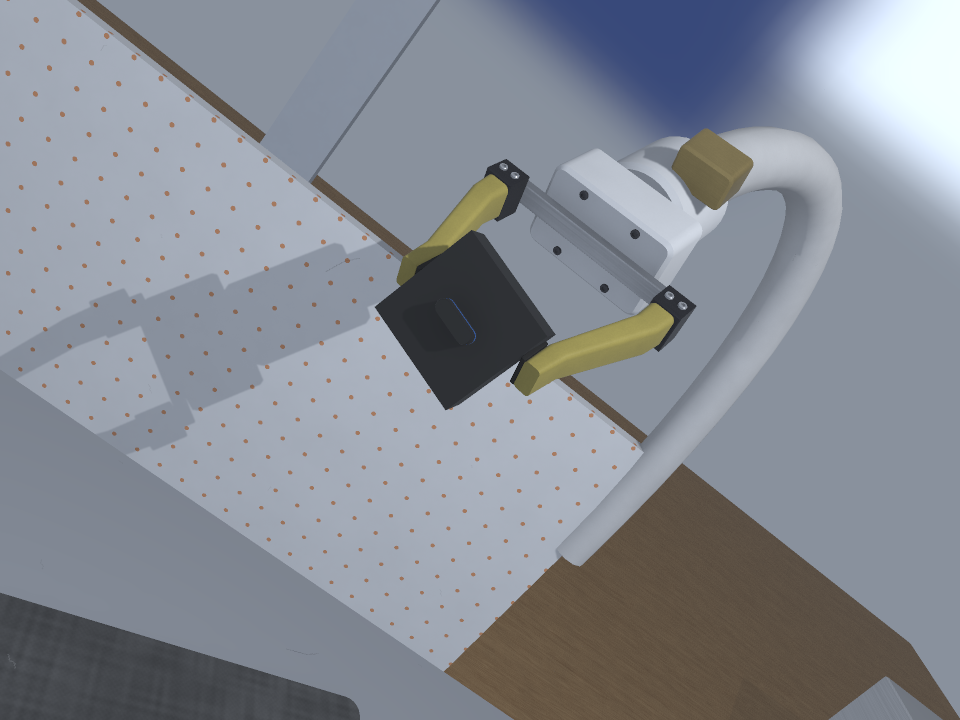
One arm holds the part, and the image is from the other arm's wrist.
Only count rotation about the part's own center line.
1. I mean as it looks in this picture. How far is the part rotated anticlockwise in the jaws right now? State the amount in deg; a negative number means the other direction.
-16
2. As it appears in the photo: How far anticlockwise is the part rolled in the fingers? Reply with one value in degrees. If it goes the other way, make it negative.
-16
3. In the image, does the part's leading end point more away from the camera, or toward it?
Toward
